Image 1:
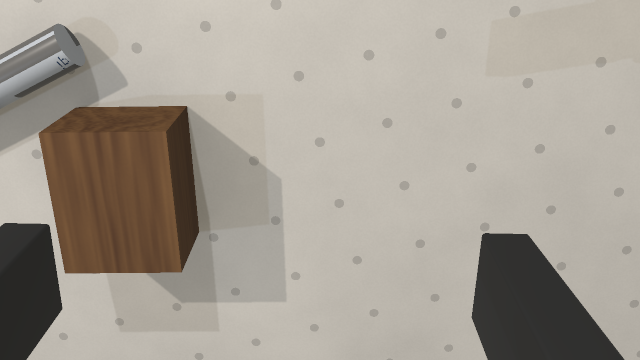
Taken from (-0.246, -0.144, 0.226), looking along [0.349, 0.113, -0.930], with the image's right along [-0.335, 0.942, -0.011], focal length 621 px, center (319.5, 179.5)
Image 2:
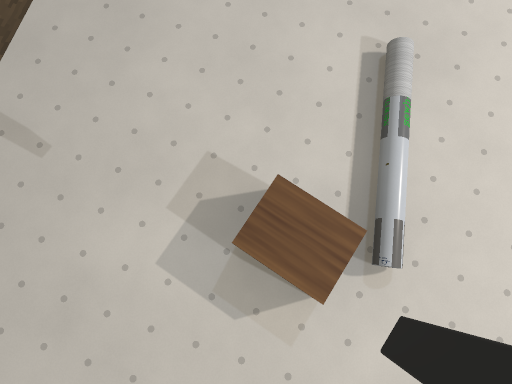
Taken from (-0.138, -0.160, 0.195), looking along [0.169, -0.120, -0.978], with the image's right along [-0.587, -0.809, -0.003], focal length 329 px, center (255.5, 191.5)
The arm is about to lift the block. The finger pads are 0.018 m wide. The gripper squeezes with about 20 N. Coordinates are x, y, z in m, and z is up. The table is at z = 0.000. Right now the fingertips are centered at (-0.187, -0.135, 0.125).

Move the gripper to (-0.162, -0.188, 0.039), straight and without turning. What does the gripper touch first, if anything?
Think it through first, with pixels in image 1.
Path of the gripper's tip: (266, 273) to (109, 150)
Height above the table: 0.125 m to 0.039 m
Nothing is in the way.
Answer: Nothing

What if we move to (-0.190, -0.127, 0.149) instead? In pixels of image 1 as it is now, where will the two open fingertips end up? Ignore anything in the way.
(49, 346) and (572, 358)

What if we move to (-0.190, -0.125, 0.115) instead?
(130, 246) and (520, 254)
